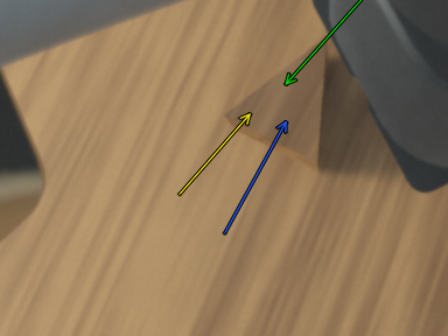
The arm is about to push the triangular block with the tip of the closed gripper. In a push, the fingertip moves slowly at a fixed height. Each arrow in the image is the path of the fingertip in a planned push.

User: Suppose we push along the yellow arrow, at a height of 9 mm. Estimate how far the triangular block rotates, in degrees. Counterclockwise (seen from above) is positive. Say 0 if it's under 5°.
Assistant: -38
